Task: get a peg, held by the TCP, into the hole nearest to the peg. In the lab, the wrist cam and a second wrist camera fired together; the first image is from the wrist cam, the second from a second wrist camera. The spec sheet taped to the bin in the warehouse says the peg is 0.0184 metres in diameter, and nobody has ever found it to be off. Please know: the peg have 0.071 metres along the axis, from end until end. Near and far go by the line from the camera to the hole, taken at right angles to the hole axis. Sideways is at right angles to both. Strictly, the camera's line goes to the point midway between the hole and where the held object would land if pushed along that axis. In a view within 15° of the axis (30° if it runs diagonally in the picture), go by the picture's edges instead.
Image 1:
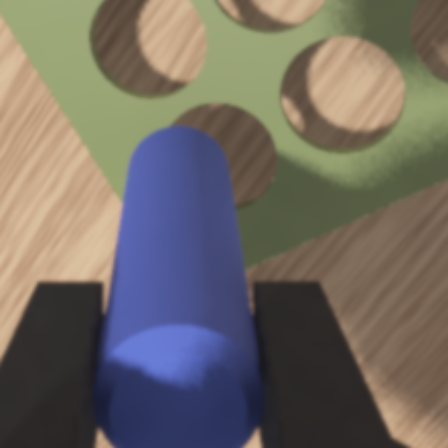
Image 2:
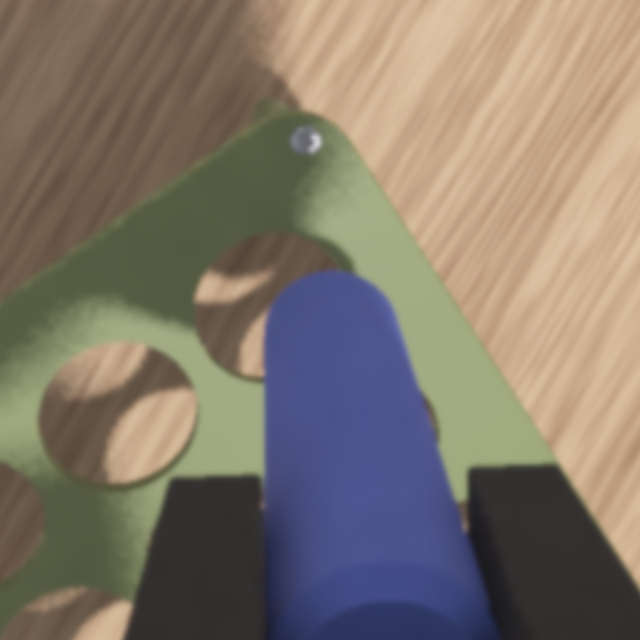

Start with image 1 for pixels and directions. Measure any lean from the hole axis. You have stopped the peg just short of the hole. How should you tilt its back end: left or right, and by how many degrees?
Left, 9.5°
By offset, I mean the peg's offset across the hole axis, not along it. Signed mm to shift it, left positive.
-6 mm
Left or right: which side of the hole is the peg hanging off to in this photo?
left
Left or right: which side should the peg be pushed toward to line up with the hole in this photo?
right
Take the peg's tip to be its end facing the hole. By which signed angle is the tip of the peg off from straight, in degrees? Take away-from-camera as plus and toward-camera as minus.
+6.0°
